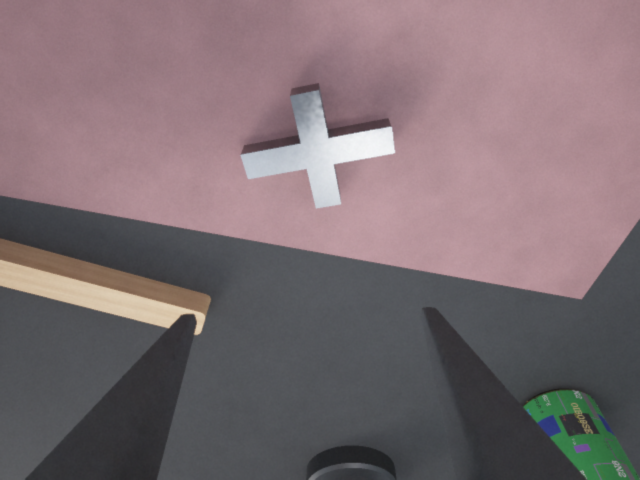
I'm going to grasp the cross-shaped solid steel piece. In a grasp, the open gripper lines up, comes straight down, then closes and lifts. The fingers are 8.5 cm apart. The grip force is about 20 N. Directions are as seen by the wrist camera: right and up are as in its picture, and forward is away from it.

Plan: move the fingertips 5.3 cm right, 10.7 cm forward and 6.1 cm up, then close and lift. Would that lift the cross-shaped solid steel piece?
No.

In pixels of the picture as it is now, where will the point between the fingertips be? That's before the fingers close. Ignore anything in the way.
(399, 187)

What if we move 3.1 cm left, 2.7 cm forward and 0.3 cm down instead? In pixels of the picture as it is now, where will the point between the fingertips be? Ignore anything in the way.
(237, 311)

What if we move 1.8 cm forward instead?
(309, 308)

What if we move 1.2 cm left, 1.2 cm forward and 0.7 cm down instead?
(279, 329)

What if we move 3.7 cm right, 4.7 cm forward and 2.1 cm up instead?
(386, 256)

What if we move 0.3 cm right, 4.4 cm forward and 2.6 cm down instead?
(317, 354)

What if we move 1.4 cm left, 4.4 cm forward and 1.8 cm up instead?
(281, 261)

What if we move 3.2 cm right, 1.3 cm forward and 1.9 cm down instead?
(388, 357)

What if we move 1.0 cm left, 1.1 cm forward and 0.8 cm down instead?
(284, 331)
